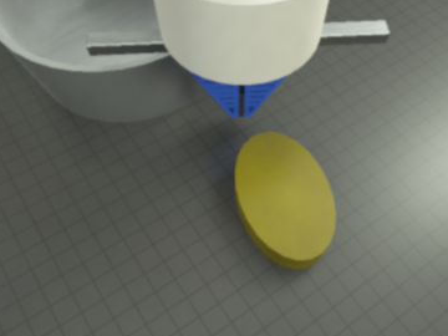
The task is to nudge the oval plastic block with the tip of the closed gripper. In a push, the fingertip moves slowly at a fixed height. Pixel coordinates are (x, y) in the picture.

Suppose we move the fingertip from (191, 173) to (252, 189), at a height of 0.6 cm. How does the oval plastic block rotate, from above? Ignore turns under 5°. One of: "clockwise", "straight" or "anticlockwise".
straight

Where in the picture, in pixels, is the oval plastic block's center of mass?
(282, 197)

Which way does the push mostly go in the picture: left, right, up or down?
right
